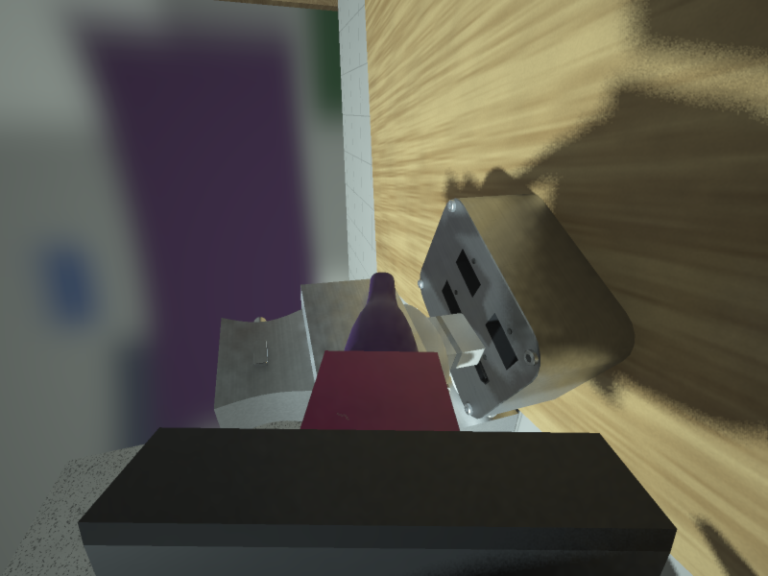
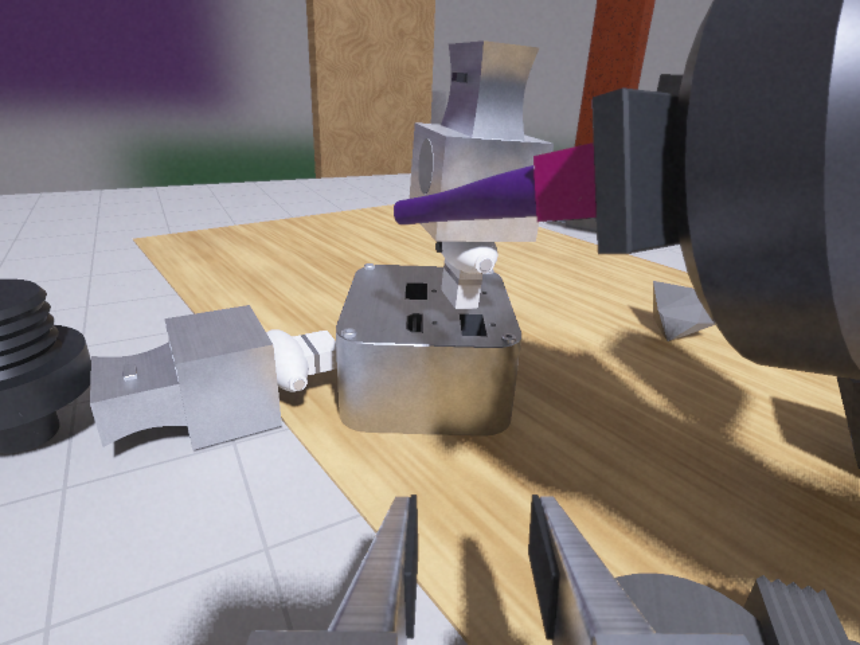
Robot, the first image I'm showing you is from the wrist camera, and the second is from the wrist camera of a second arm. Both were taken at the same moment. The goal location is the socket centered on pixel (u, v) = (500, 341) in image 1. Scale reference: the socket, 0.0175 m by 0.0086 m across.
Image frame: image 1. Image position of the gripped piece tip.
[470, 337]
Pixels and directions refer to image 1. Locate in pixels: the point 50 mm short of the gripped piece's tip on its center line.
[328, 359]
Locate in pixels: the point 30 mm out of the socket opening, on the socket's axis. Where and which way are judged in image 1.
[417, 357]
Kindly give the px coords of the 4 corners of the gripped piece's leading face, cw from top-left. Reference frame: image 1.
[462, 314], [485, 347], [478, 362], [457, 328]
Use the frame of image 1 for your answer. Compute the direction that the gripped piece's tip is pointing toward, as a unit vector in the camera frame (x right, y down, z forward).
[0.95, -0.09, 0.30]
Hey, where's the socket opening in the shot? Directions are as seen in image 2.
[472, 324]
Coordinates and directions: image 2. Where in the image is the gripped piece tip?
[458, 299]
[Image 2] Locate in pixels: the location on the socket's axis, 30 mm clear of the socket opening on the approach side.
[479, 242]
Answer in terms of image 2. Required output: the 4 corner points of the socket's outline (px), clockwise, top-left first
[459, 313], [482, 314], [487, 336], [461, 335]
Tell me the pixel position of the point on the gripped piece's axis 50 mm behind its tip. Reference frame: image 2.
[477, 152]
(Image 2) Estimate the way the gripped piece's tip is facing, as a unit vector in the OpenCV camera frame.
[-0.09, 0.90, 0.43]
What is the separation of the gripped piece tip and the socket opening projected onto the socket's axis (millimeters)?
7.2 mm
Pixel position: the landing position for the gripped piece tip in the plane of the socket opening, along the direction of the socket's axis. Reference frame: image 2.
[457, 317]
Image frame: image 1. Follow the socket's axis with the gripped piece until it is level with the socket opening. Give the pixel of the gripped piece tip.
[488, 334]
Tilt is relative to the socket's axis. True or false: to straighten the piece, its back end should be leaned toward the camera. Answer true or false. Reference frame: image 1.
false
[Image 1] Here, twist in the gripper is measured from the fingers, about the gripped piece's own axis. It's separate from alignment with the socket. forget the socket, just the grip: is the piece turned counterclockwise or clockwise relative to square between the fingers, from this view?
clockwise
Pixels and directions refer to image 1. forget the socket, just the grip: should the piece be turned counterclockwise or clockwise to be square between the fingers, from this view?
counterclockwise
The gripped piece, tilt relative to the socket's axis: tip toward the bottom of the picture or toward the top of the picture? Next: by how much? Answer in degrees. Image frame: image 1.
Down, 1°
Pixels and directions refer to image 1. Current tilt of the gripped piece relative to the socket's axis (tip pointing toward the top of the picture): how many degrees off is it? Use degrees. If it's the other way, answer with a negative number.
-1
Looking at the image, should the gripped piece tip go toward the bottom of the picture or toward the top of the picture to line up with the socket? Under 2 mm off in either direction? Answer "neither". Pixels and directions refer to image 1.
Down
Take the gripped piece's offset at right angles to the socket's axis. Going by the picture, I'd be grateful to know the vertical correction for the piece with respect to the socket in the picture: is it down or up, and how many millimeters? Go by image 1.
Down, 3.0 mm
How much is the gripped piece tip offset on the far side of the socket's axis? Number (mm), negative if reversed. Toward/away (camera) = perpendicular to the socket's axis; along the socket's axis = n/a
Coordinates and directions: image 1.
6.6
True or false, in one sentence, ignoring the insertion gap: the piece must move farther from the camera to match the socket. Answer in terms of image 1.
False, it must not move farther from the camera.
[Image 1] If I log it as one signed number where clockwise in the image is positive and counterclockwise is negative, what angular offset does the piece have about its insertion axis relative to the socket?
-15°
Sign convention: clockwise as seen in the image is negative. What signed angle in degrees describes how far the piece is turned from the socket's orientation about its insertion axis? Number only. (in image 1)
15
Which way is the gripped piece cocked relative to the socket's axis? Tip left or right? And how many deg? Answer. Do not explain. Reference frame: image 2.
Left, 3°
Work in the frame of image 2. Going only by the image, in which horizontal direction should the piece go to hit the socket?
Rightward
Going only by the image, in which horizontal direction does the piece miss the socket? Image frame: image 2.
Leftward
